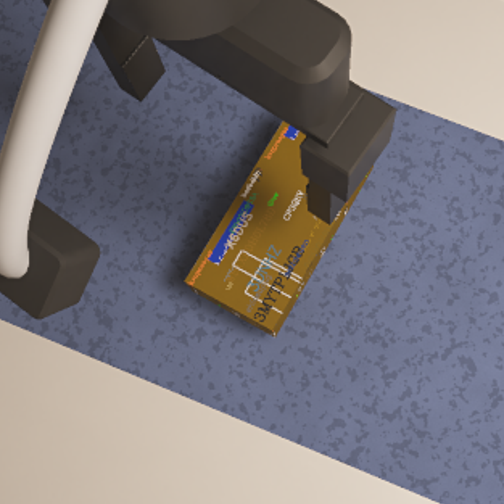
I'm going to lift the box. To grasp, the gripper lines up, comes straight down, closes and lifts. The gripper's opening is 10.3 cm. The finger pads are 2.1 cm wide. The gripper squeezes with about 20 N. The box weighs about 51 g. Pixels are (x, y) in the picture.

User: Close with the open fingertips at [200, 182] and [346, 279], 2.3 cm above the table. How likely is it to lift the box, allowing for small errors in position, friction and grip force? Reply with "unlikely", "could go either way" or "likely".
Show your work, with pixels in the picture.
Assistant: Way in: clear.
The fingers overlap it by 0.7 cm from their tips.
Width at the pads: 5.7 cm
Once gripped, the pads press on it about 5° from head-on.
Weight: about 51 g
Center of mass: [283, 221], 0.9 cm horizontally from the middle of where it's gripped
The pads can hold that.
Answer: likely
